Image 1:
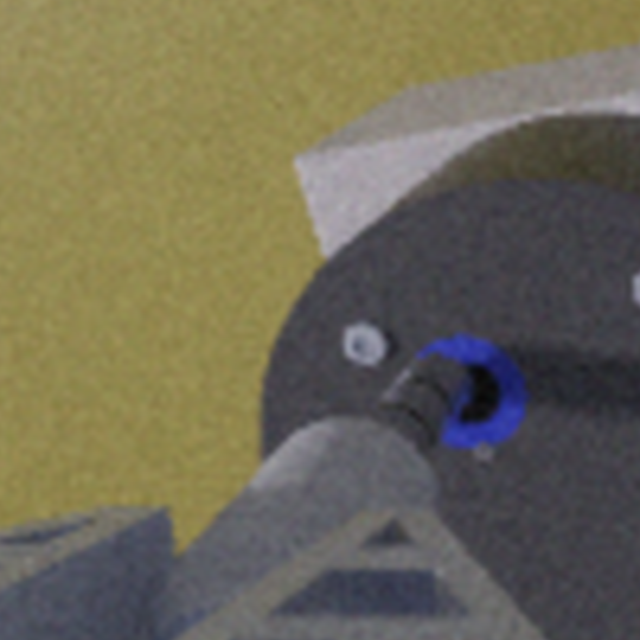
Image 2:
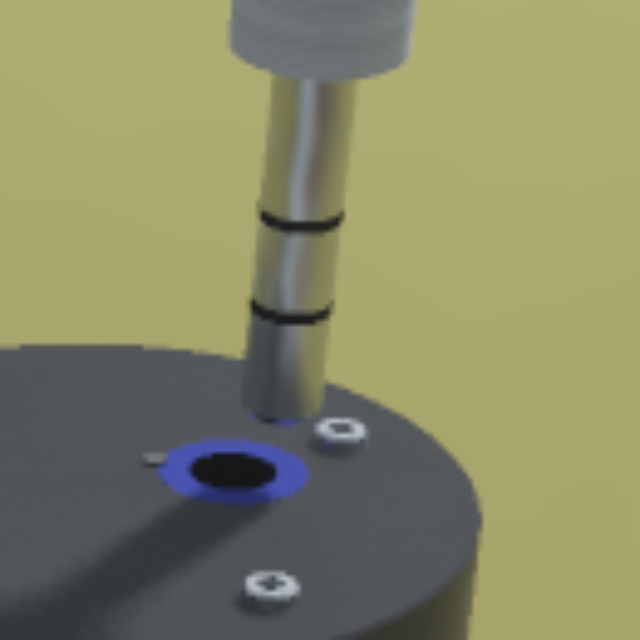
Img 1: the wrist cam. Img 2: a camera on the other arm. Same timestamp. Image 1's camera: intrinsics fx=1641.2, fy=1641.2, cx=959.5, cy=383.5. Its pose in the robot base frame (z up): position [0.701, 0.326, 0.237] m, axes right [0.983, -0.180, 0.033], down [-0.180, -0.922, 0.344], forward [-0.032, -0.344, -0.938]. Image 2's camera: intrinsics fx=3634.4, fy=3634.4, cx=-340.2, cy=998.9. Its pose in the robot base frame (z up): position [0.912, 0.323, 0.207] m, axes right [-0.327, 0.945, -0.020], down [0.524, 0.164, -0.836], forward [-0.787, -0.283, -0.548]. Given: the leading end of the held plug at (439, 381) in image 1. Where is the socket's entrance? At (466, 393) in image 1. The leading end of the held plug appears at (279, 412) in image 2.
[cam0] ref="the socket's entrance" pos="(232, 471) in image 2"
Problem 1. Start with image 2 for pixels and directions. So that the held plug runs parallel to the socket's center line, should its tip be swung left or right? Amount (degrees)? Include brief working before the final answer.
Tip at (279, 412)
30 mm back along its center line: (318, 45)
If it were straight, that would be at (309, 37)
The difference has a component of 9.8 px right
At about 13.74 px/mm, that's 9.8 / 13.74 = 0.7 mm
Its back end leans asin(0.7 / 30) = 1° that way, so its tip points left
Answer: Right, 1°

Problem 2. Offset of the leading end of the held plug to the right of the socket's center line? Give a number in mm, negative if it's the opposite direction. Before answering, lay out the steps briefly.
Tip at (279, 412), socket at (232, 471)
Gap along the axis ≈ 5.4 mm
Pushed straight in, it lands at (274, 474)
Its miss has a component of 41.9 px right
Scale that way ≈ 12.74 px/mm
Offset = 41.9 / 12.74 = 3.3 mm
Answer: +3.3
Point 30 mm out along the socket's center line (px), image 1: (375, 520)
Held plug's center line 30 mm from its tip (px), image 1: (353, 498)
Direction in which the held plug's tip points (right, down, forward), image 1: [-0.08, -0.30, 0.95]
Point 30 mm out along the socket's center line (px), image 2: (259, 105)
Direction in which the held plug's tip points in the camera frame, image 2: [0.01, 0.80, 0.60]
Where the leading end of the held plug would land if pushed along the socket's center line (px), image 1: (453, 363)

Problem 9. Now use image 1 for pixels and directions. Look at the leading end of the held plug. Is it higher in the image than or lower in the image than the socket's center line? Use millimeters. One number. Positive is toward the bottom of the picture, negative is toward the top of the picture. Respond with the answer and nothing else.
-3.2

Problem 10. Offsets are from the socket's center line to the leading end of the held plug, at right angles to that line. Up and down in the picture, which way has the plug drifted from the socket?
Up
